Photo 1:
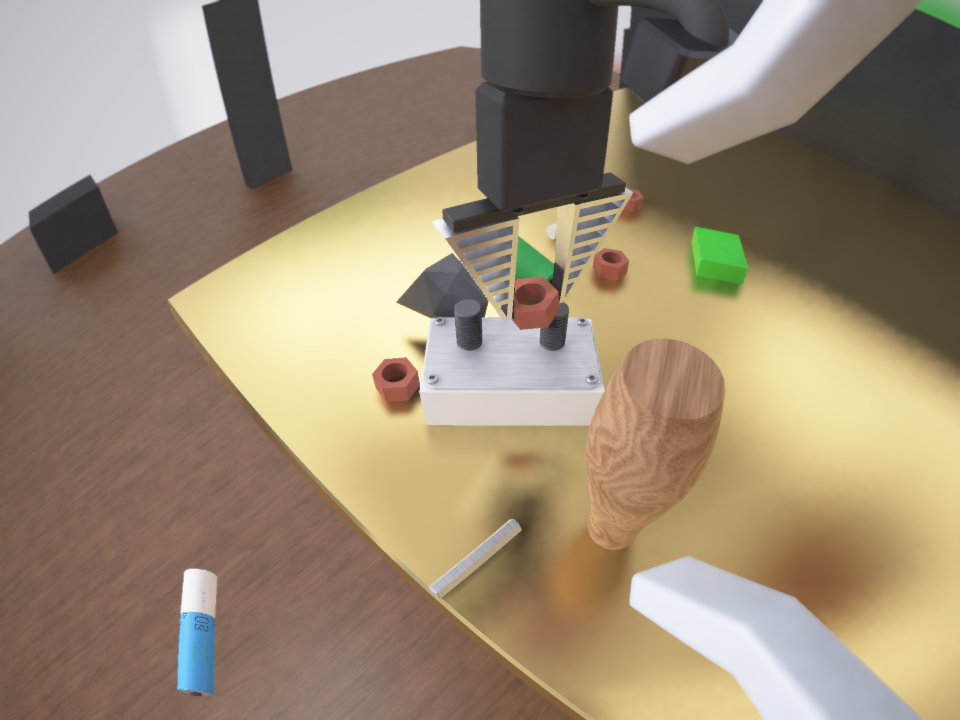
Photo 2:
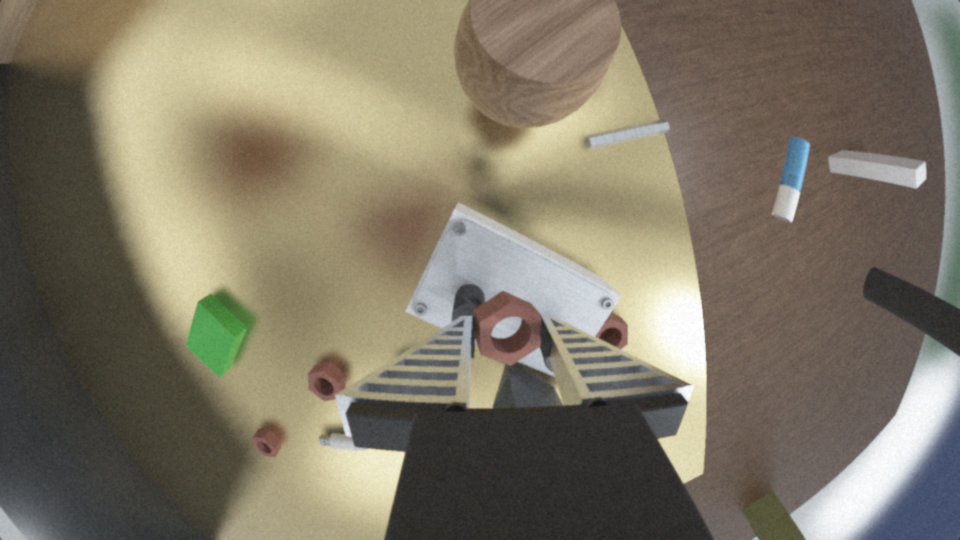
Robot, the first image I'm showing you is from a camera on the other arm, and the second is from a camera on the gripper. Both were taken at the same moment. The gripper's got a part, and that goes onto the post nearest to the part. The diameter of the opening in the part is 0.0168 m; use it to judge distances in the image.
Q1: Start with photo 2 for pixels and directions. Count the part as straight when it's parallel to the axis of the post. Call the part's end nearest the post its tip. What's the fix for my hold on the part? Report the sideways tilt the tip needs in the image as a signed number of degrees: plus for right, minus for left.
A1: 10.5°
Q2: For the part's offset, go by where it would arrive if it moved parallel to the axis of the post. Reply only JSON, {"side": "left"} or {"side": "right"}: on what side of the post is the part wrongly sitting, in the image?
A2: {"side": "right"}
